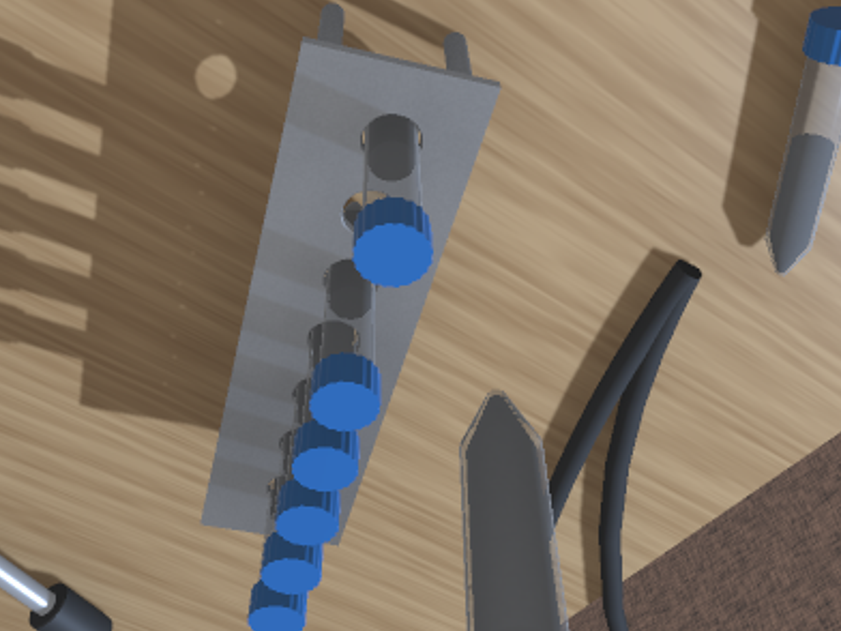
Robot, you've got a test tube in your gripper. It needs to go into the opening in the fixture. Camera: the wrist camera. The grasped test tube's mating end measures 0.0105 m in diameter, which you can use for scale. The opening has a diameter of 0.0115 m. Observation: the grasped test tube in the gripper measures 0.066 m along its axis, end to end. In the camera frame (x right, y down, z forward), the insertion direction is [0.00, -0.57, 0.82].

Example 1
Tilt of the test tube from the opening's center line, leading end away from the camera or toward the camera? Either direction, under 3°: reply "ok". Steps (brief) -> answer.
Leading end at (496, 396)
30 mm back along its center line: (514, 595)
If it were straight, that would be at (523, 600)
The difference has a component of 5.0 px toward the camera
At about 5.48 px/mm, that's 5.0 / 5.48 = 0.9 mm
Its tail end leans asin(0.9 / 30) = 2° that way, so its leading end points away from the camera
Answer: ok
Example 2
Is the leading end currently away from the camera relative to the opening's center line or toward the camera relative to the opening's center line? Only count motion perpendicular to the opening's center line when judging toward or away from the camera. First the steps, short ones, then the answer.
Leading end at (496, 396), opening at (370, 215)
Gap along the axis ≈ 67.5 mm
Pushed straight in, it lands at (462, 143)
Its miss has a component of 67.4 px toward the camera
Scale that way ≈ 4.25 px/mm
Offset = 67.4 / 4.25 = 15.9 mm
Answer: toward
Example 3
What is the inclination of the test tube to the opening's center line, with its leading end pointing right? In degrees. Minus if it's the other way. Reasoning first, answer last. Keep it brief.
Leading end at (496, 396)
30 mm back along its center line: (514, 595)
If it were straight, that would be at (523, 600)
The difference has a component of 9.6 px left
At about 9.39 px/mm, that's 9.6 / 9.39 = 1.0 mm
Its tail end leans asin(1.0 / 30) = 2° that way, so its leading end points right
Answer: +2
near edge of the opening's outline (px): (368, 191)
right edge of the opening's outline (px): (398, 213)
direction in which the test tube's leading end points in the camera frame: [0.04, -0.55, 0.83]
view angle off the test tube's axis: 44°
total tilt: 3°
